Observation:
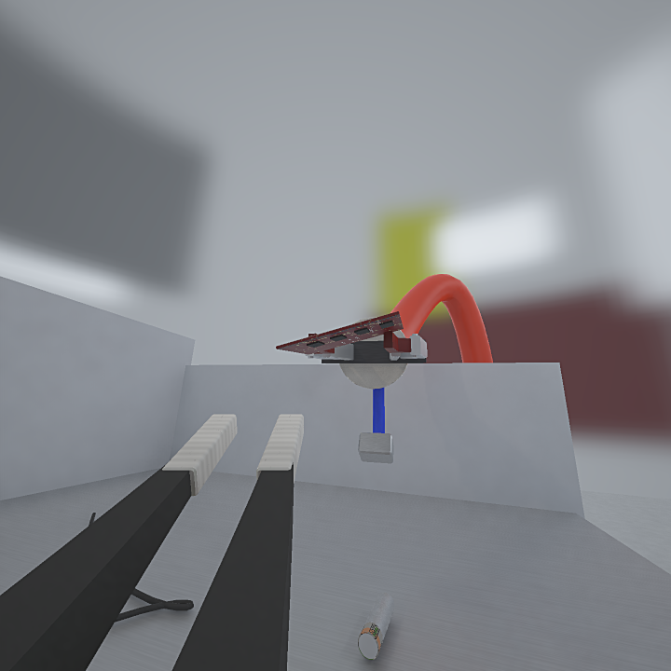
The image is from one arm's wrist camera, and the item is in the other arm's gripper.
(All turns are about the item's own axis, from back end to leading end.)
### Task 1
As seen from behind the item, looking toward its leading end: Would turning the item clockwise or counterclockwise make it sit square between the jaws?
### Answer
counterclockwise
